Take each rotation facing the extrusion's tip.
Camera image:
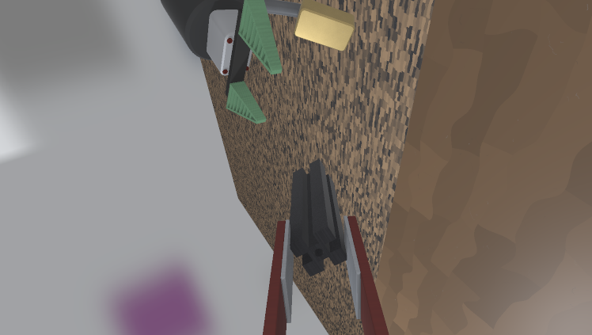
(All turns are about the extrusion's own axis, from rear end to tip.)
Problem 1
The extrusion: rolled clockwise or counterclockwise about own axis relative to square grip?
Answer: Clockwise
